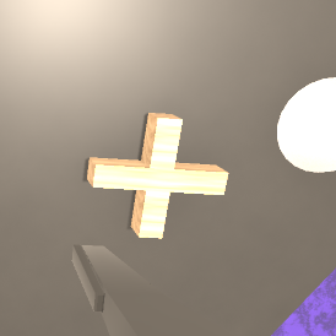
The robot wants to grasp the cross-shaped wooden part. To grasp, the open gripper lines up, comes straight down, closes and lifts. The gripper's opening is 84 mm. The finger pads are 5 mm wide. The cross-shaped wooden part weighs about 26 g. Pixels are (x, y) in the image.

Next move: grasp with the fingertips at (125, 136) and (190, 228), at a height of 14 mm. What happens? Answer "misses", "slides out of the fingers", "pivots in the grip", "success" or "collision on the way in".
success
